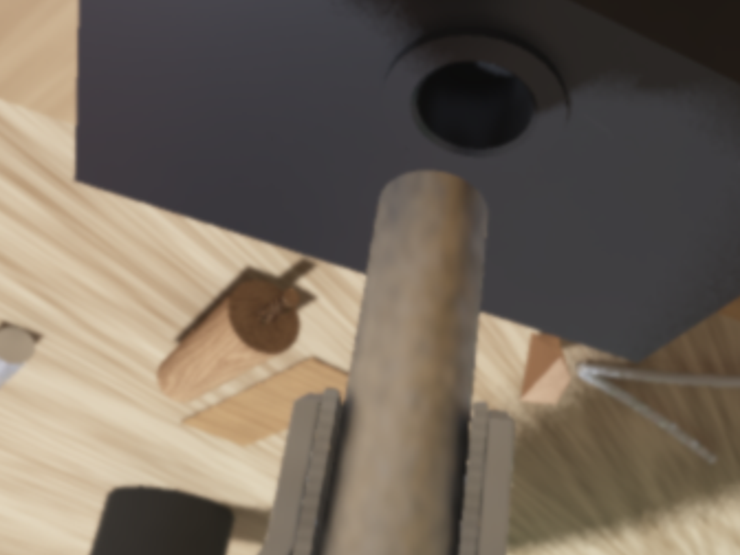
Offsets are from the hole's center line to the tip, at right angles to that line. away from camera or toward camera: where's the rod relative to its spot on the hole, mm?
toward camera, 2 mm
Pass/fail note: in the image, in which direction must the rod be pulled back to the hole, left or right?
Right
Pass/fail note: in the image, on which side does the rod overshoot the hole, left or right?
Left
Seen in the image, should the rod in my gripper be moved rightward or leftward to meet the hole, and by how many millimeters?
Rightward, 4 mm
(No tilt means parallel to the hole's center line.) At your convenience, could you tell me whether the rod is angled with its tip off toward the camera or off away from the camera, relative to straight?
Away
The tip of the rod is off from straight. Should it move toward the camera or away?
toward
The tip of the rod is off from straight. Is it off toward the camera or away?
away
